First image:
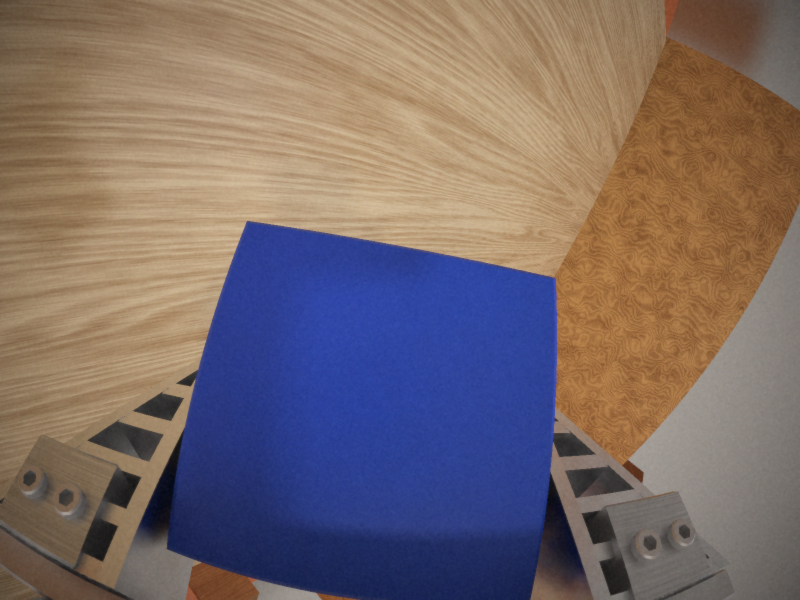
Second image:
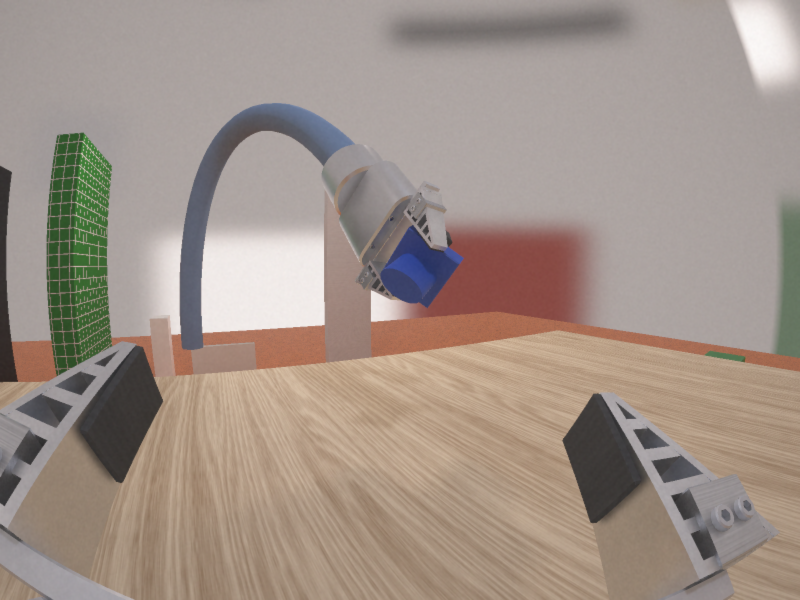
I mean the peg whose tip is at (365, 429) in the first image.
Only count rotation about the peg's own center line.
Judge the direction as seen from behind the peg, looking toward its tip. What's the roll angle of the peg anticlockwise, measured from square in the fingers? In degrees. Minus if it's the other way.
-4
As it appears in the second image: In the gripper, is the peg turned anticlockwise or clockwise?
anticlockwise
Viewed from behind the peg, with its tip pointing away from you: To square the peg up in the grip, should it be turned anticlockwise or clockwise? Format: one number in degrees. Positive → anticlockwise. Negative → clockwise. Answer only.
4
